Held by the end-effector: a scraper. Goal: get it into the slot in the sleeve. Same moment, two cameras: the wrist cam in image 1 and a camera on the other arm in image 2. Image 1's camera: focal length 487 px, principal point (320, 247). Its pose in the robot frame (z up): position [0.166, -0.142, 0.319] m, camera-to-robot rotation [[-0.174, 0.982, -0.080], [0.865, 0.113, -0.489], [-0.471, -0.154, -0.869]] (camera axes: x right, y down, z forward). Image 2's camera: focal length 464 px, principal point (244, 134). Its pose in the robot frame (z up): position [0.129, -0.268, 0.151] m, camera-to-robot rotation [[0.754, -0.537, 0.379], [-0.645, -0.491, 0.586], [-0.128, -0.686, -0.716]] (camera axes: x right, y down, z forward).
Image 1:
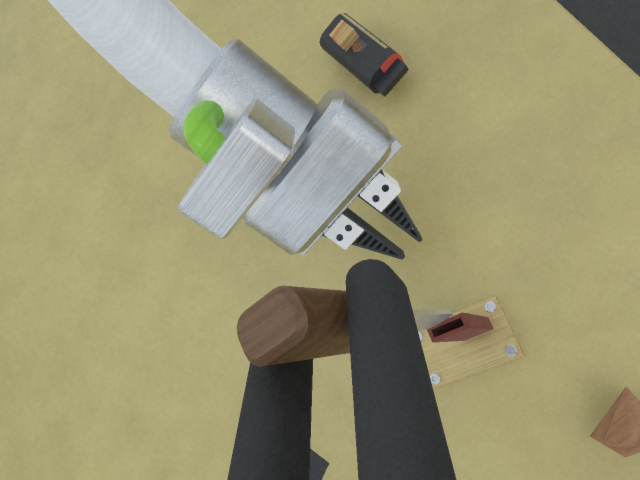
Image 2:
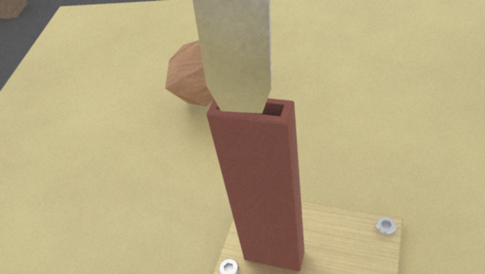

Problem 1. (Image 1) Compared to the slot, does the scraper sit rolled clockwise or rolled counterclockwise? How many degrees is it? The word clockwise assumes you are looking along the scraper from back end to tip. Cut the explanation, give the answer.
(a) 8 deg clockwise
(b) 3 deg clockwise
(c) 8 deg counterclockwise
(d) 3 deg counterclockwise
c
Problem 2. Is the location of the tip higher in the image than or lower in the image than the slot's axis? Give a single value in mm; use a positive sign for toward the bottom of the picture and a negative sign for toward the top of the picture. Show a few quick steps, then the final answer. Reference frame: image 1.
Tip at (443, 319), slot at (447, 327)
Gap along the axis ≈ 2.5 mm
Pushed straight in, it lands at (444, 319)
Its miss has a component of 8.1 px toward the top of the picture
Scale that way ≈ 2.06 px/mm
Offset = 8.1 / 2.06 = 3.9 mm
Answer: -3.9
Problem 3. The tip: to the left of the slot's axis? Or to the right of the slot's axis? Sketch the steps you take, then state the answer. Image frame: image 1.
Tip at (443, 319), slot at (447, 327)
Gap along the axis ≈ 2.5 mm
Pushed straight in, it lands at (444, 319)
Its miss has a component of 2.1 px left
Scale that way ≈ 2.03 px/mm
Offset = 2.1 / 2.03 = 1.0 mm
Answer: left
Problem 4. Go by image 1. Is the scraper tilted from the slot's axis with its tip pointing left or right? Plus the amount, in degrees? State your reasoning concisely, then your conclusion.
Tip at (443, 319)
50 mm back along its center line: (405, 320)
If it were straight, that would be at (411, 316)
The difference has a component of 6.3 px left
At about 2.41 px/mm, that's 6.3 / 2.41 = 2.6 mm
Its back end leans asin(2.6 / 50) = 3° that way, so its tip points right
Answer: 3 deg right
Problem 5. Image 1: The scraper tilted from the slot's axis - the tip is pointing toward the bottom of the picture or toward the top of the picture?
up
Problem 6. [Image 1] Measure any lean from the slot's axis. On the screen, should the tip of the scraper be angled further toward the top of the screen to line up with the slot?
No
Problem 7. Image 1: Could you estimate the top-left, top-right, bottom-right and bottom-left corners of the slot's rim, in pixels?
(430, 329), (460, 317), (464, 325), (434, 337)
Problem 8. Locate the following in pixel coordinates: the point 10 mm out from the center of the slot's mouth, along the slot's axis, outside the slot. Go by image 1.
(442, 327)
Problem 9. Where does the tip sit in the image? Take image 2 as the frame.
(241, 110)
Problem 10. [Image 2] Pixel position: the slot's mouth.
(249, 106)
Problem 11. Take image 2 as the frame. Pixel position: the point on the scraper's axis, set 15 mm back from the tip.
(236, 57)
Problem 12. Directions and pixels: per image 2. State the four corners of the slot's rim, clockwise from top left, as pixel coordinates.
(221, 97), (284, 104), (280, 116), (215, 109)
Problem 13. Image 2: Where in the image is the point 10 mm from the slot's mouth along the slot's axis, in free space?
(244, 74)
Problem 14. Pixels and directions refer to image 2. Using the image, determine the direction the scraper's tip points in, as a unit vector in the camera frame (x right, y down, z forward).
[0.06, 0.69, 0.72]
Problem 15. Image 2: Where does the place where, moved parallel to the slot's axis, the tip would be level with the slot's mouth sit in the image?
(243, 118)
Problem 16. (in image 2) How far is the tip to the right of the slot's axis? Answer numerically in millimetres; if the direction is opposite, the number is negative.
-2.0
